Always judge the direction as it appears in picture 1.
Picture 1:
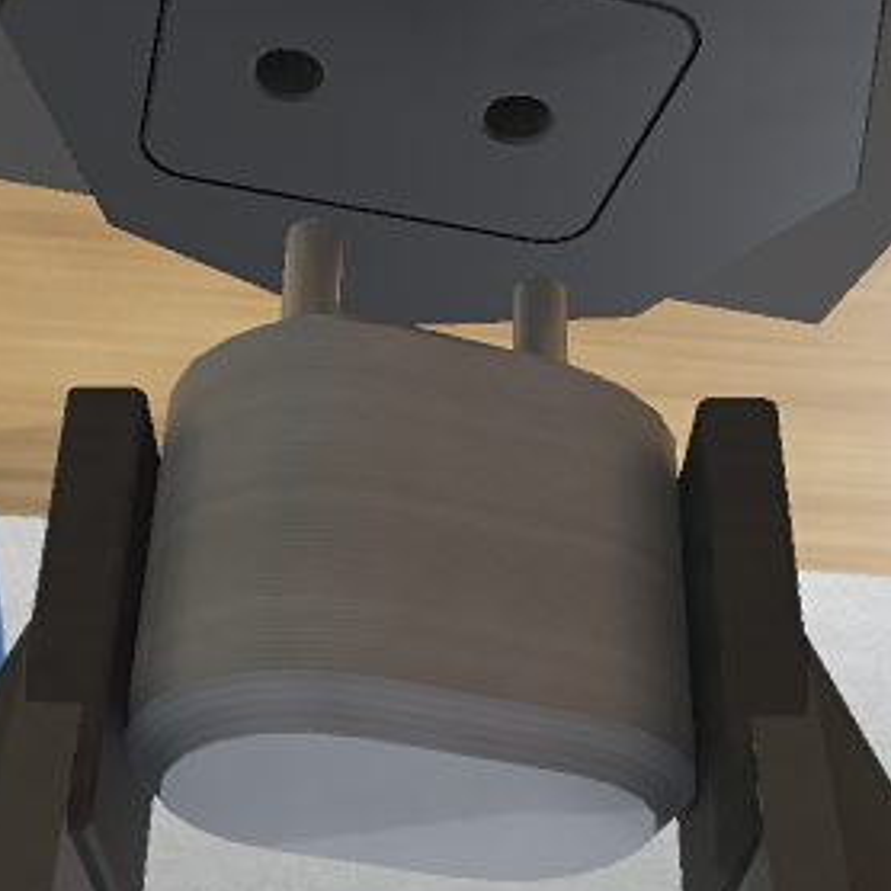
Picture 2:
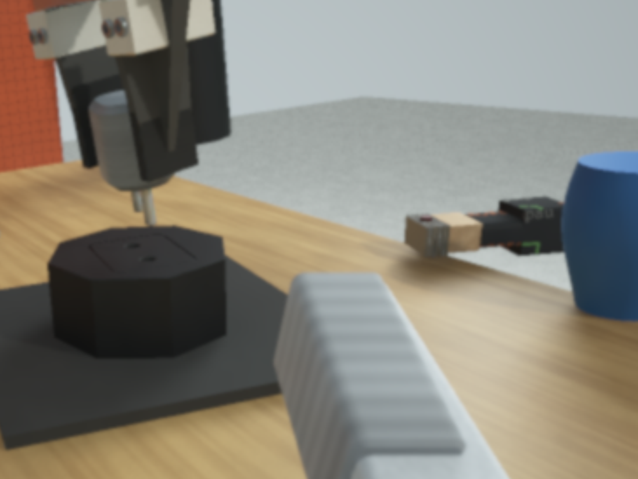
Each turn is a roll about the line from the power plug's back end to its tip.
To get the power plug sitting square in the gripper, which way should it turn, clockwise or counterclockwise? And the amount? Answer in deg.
counterclockwise, 18.9°

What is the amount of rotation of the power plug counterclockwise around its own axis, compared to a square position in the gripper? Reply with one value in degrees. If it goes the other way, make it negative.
-18.9

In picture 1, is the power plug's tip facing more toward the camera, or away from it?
away
